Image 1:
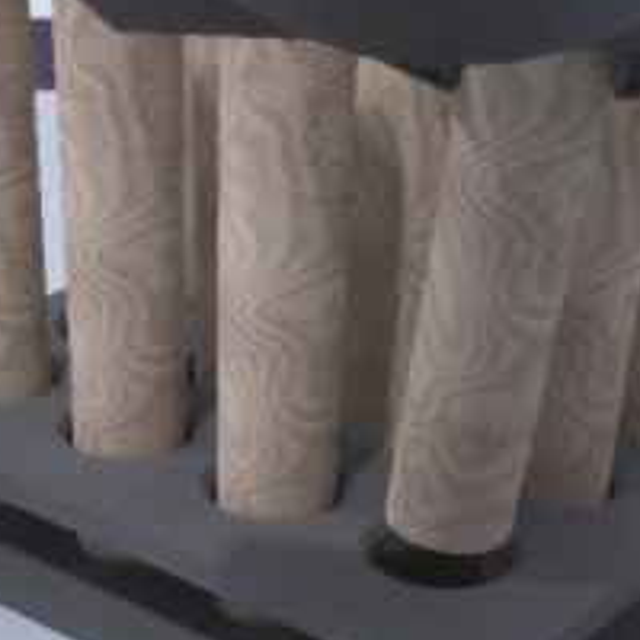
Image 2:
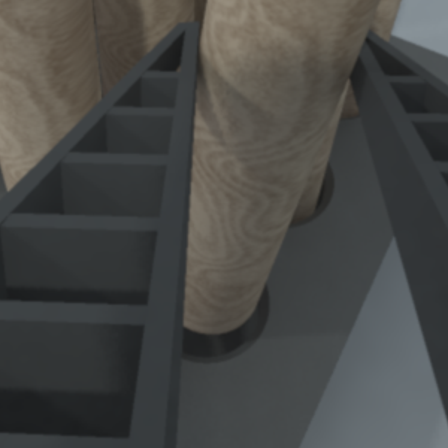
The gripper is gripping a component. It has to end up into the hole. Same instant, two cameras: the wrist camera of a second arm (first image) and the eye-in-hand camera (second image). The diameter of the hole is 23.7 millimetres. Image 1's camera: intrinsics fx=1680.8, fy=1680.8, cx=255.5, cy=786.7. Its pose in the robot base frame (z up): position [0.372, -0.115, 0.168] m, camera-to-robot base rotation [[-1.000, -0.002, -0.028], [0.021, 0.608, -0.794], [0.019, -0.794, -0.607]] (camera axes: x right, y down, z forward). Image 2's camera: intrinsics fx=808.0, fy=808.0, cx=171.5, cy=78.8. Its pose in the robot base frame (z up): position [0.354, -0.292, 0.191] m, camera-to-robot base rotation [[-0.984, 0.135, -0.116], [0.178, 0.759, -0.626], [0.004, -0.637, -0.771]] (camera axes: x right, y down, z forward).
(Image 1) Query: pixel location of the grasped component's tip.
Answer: [447, 520]
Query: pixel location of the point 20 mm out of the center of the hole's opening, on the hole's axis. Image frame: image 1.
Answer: [451, 437]
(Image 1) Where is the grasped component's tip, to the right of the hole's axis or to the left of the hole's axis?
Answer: Right
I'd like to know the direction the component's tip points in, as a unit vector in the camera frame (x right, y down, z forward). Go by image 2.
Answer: [-0.09, 0.63, 0.77]
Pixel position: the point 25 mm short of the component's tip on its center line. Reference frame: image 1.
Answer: [475, 381]
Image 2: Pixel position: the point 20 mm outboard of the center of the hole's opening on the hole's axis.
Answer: [208, 254]
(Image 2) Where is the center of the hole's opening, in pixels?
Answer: [205, 299]
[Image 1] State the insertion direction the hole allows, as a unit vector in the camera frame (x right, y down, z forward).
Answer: [-0.02, 0.79, 0.61]
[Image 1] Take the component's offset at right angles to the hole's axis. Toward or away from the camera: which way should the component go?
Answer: Toward the camera
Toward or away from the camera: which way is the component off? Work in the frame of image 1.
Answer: Away from the camera
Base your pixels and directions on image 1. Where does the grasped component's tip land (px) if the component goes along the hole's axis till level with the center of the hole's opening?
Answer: [445, 544]
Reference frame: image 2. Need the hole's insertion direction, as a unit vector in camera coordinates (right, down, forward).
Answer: [0.00, 0.64, 0.77]
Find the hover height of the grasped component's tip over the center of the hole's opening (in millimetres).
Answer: 4
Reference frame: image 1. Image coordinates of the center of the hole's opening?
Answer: [441, 547]
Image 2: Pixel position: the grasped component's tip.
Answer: [208, 284]
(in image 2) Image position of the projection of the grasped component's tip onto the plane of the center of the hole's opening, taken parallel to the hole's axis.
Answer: [208, 293]
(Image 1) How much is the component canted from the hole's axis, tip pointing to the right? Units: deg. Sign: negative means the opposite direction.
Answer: -5
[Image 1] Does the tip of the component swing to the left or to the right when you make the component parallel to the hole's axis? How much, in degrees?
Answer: 5 degrees right
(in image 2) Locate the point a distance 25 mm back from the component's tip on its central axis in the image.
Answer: [225, 225]
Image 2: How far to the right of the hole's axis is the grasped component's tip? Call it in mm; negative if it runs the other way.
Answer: +1
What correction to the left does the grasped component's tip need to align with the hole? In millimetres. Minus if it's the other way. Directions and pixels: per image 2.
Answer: +1
